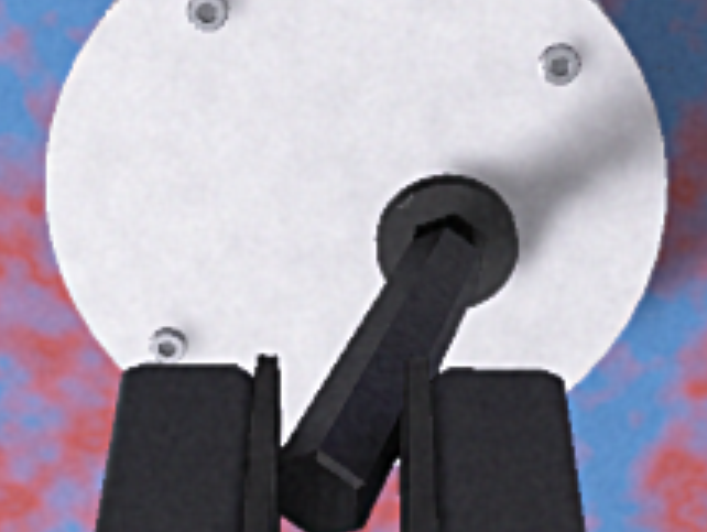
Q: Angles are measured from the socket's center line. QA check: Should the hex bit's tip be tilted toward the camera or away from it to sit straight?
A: The tip should be tilted 4° toward the camera.

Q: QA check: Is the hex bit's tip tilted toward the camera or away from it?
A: The tip is tilted 4° away from the camera.

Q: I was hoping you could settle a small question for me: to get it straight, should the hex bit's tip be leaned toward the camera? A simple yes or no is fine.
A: Yes

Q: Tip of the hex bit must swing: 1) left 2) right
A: 1

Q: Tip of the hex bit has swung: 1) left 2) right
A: 2

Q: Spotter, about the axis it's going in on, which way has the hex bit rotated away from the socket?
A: Counterclockwise

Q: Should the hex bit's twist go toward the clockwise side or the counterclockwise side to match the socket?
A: clockwise

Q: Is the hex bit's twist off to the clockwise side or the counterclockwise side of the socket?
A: counterclockwise
